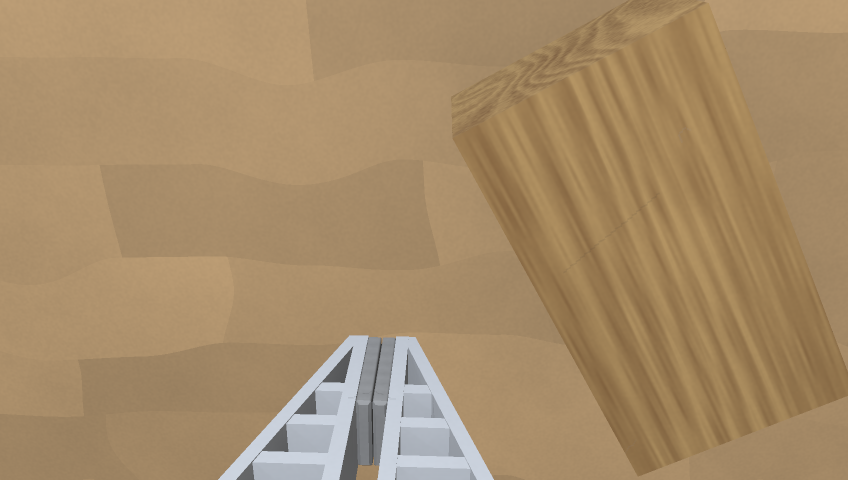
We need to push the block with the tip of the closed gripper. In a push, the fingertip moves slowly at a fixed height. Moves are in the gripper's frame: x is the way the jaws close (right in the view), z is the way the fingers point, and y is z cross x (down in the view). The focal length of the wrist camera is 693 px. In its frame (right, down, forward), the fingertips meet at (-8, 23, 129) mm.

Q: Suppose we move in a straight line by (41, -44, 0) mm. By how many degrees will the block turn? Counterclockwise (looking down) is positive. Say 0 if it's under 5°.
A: -44

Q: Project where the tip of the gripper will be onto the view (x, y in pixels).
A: (634, 137)

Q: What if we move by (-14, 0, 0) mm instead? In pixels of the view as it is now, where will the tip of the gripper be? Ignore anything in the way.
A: (307, 364)

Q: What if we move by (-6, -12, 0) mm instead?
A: (347, 307)

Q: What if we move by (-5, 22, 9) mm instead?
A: (362, 431)

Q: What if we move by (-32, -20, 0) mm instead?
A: (196, 263)

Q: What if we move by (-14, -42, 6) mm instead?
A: (300, 137)
